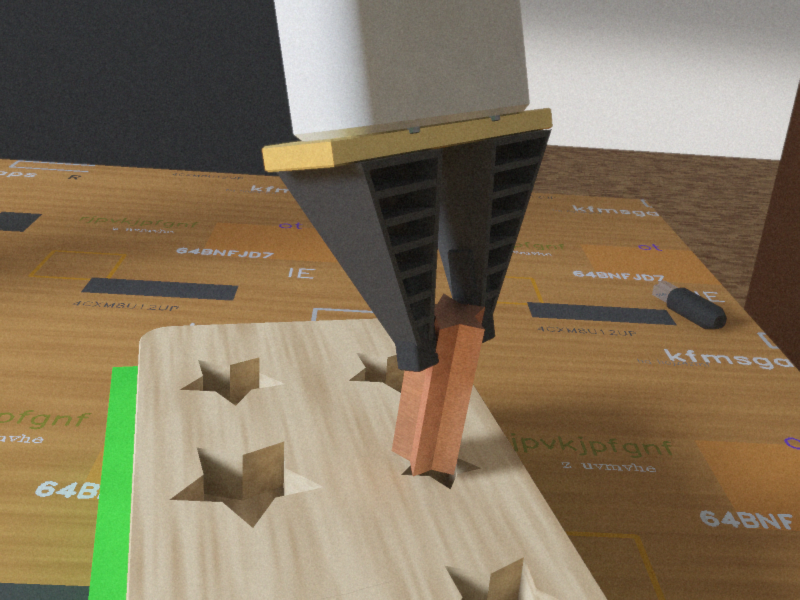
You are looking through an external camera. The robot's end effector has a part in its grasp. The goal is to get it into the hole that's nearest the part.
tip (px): (426, 456)
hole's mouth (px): (438, 463)
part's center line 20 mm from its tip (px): (436, 402)
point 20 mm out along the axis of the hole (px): (444, 405)
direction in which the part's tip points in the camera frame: [-0.14, 0.86, 0.49]
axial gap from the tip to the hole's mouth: 4 mm
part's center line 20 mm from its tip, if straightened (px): (432, 397)
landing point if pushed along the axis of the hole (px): (425, 467)
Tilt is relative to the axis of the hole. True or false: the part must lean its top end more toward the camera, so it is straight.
False
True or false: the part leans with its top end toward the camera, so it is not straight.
True
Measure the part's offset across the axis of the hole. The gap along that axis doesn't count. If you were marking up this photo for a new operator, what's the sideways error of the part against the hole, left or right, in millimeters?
Left, 4 mm
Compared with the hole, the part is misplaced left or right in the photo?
Left
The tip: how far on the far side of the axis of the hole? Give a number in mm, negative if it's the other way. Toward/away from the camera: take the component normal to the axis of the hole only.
-2
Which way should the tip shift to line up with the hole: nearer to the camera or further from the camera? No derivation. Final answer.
further
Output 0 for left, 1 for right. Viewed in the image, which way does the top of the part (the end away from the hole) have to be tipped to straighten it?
0
